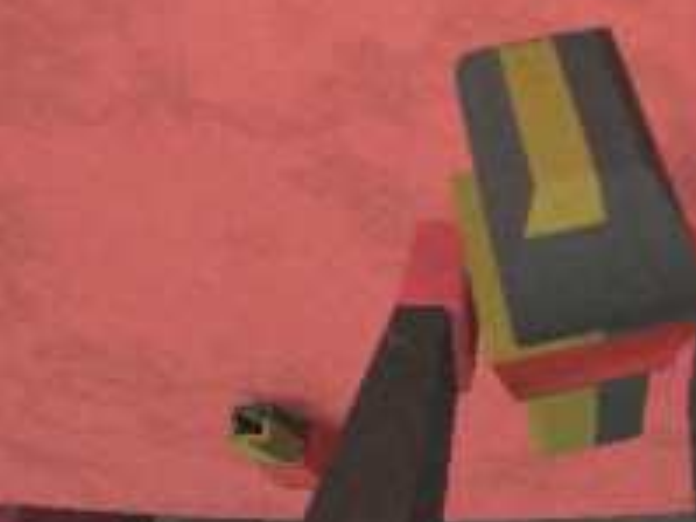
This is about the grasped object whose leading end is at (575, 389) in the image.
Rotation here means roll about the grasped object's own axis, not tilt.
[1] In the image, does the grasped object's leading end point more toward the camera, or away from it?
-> Away

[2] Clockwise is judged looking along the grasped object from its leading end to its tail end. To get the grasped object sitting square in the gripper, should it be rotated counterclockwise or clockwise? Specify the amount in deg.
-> Counterclockwise, 15°

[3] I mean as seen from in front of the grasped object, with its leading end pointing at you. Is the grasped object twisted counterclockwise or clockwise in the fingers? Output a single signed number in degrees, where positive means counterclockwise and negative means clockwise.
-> -15
